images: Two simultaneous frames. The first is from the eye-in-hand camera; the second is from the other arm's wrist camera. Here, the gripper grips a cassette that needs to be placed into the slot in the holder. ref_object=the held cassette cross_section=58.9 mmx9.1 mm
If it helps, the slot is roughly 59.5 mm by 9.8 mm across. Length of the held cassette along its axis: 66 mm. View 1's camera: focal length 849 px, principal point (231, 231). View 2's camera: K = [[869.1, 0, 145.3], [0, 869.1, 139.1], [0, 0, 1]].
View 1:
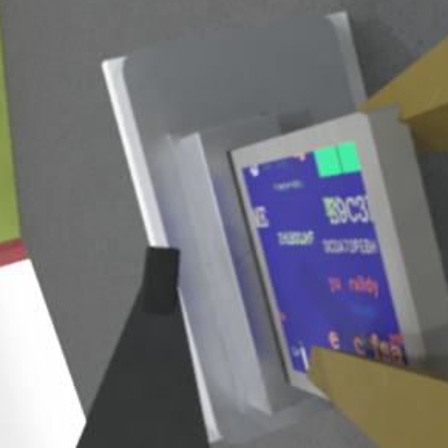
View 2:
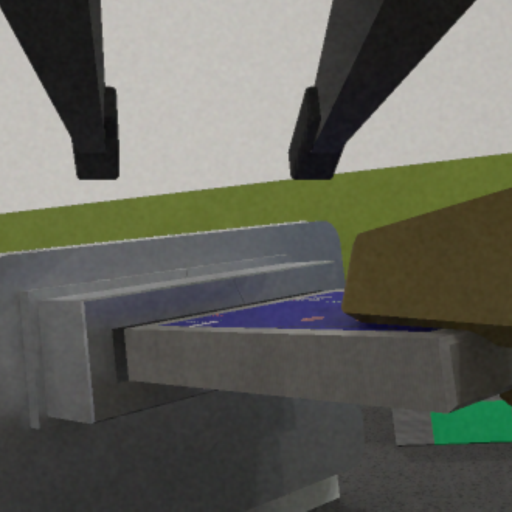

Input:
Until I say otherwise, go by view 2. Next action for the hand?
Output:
It's lined up and straight, so push it straight in.
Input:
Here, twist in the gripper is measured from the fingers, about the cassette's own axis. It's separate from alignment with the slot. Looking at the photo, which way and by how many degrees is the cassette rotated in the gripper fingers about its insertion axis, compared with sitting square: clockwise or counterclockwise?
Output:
counterclockwise, 27°
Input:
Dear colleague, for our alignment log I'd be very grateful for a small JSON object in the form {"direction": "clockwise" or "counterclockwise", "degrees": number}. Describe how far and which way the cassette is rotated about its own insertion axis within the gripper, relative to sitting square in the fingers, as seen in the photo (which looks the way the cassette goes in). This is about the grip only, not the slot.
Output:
{"direction": "counterclockwise", "degrees": 27}
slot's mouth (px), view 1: (273, 263)
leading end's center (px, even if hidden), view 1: (276, 264)
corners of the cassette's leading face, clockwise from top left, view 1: (233, 154), (260, 147), (317, 370), (291, 379)
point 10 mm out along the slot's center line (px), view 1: (290, 264)
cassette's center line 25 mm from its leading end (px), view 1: (321, 266)
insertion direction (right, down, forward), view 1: [-0.34, 0.02, 0.94]
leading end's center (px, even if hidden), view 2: (238, 330)
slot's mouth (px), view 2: (230, 331)
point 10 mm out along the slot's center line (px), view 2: (266, 332)
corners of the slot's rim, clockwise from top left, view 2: (111, 328), (321, 289), (327, 333), (117, 383)
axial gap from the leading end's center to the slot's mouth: 0.0024 m
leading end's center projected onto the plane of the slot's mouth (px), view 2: (230, 329)
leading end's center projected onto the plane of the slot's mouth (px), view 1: (272, 264)
